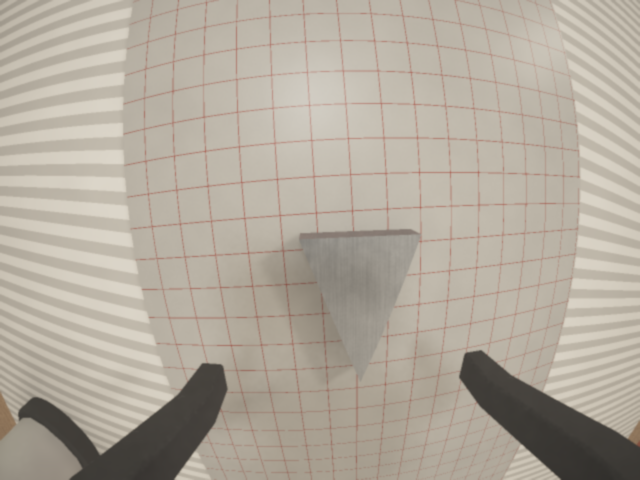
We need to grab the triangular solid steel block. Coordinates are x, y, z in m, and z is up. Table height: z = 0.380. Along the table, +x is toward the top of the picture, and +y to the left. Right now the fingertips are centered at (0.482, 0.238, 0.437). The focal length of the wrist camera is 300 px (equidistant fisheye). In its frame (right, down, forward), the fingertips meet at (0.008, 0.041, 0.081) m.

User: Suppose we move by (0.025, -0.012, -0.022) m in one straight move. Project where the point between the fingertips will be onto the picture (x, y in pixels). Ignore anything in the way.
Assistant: (379, 276)

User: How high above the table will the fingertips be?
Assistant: 0.035 m

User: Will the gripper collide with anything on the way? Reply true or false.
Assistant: false

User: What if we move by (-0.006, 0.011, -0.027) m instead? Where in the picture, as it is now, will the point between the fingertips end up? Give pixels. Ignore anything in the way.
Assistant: (311, 347)
